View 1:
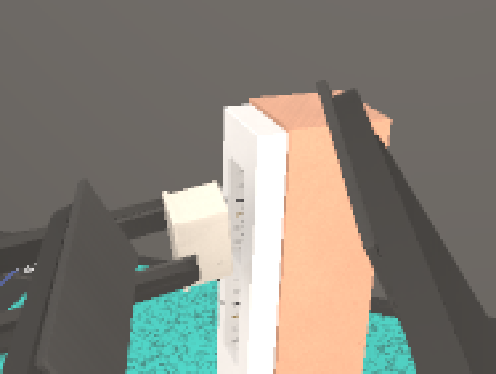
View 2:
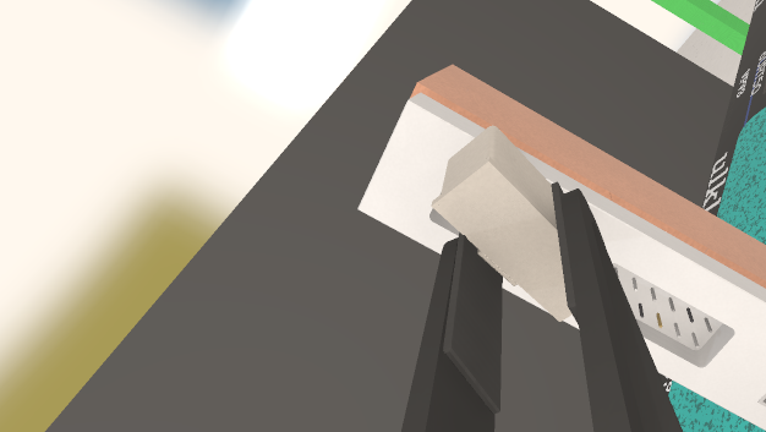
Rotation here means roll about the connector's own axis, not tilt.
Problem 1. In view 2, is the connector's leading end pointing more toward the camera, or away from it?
away
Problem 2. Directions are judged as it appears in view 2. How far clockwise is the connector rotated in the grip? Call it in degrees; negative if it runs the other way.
-15
